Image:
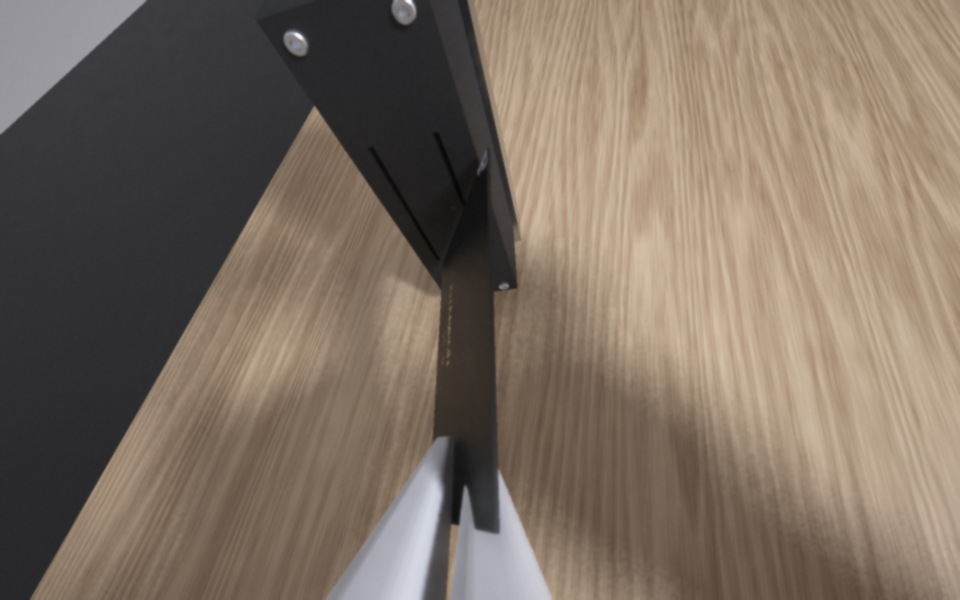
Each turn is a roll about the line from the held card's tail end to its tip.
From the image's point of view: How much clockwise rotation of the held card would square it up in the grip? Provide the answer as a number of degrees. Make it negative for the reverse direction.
-30
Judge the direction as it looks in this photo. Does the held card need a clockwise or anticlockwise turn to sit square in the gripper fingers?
Anticlockwise
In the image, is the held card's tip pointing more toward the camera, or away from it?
Away
